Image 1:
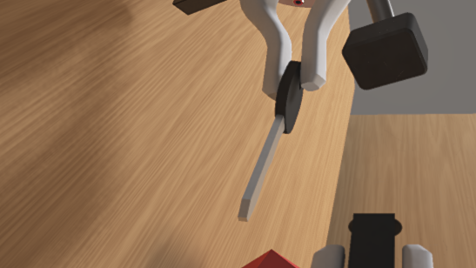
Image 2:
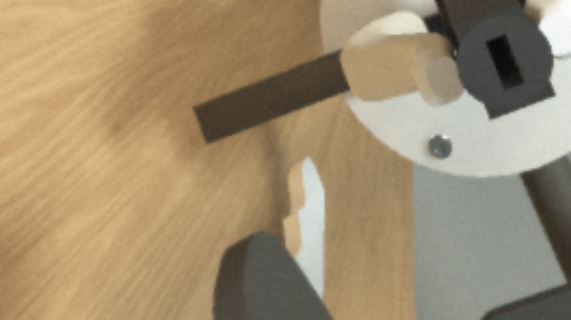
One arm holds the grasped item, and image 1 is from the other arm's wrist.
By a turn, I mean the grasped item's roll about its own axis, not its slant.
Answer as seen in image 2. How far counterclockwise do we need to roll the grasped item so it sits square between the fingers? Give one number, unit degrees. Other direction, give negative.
-30
